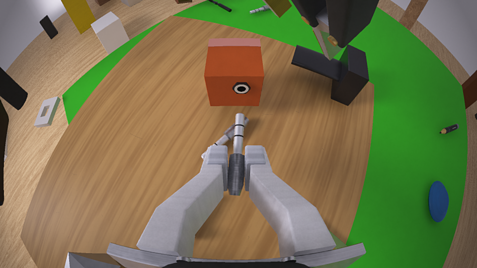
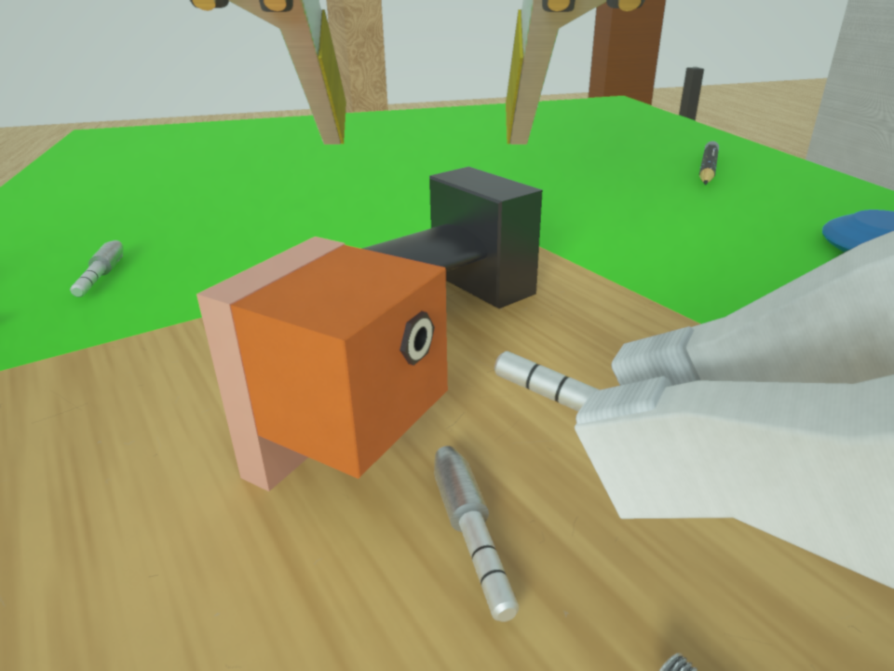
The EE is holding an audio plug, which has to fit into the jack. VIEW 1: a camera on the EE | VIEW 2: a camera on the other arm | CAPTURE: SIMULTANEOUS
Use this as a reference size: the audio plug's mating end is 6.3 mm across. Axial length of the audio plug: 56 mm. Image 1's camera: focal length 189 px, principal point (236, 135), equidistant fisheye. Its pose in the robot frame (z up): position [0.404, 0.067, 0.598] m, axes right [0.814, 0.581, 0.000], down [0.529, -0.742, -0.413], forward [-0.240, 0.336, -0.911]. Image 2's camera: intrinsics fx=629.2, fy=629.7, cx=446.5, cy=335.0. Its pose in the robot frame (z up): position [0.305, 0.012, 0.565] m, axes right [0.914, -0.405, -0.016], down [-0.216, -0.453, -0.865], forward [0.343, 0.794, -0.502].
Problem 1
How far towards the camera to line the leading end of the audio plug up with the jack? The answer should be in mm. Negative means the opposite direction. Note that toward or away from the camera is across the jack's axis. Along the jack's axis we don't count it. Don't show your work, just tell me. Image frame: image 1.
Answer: -1
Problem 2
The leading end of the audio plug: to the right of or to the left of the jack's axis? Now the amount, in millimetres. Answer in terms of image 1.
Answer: left, 1 mm
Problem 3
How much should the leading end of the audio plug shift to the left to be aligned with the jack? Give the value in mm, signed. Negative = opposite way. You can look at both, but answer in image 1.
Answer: -1
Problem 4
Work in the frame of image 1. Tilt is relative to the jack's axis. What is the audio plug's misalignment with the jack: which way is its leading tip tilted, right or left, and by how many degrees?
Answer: Right, 4 degrees
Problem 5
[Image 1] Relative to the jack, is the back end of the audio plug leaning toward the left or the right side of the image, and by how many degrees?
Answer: Toward the left side, 4 degrees
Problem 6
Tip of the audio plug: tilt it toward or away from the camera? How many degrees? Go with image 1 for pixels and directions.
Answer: Away, 5°
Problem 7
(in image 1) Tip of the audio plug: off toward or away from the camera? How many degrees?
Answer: Toward, 5°
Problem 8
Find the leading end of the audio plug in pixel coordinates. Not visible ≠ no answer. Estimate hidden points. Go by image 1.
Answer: (240, 114)
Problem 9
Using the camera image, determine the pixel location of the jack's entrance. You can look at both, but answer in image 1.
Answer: (241, 89)
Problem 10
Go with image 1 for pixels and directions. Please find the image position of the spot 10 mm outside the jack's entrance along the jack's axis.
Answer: (241, 99)
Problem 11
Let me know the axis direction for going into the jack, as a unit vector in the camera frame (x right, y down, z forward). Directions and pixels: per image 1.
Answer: [0.00, -0.91, 0.41]
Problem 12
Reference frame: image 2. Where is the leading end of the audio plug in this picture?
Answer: (499, 361)
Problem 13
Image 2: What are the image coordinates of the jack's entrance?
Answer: (420, 339)
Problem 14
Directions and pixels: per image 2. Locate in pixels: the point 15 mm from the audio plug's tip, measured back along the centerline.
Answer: (555, 386)
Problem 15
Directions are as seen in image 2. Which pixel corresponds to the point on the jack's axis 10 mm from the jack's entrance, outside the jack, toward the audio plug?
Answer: (453, 348)
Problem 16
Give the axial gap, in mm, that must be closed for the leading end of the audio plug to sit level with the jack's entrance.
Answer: 23 mm
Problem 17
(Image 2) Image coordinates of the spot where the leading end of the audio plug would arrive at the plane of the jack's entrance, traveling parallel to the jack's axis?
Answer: (417, 338)
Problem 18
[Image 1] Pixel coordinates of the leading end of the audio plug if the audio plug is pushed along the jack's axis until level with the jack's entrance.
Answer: (239, 88)
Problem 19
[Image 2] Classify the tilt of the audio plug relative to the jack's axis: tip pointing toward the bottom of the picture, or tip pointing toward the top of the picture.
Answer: up
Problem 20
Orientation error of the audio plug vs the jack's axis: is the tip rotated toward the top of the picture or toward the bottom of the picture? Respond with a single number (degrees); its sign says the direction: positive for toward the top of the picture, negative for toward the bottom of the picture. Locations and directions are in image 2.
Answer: +7
